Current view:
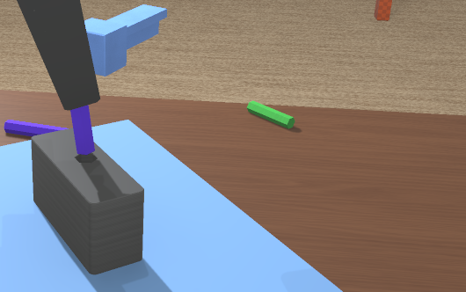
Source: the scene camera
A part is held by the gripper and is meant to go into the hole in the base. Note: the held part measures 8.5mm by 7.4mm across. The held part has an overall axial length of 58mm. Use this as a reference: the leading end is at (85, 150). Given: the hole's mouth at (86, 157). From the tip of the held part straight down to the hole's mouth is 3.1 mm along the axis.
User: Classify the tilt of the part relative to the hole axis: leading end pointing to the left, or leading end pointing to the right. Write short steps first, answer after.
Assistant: Leading end at (85, 150)
10 mm back along its center line: (82, 129)
If it were straight, that would be at (85, 128)
The difference has a component of 3.0 px to the left
At about 2.46 px/mm, that's 3.0 / 2.46 = 1.2 mm
Its back end leans asin(1.2 / 10) = 7° that way, so its leading end points to the right
Answer: Right

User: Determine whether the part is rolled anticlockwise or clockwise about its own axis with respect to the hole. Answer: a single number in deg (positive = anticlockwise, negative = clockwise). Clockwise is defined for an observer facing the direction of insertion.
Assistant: -19

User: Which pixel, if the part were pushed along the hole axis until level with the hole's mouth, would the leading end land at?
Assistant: (85, 157)
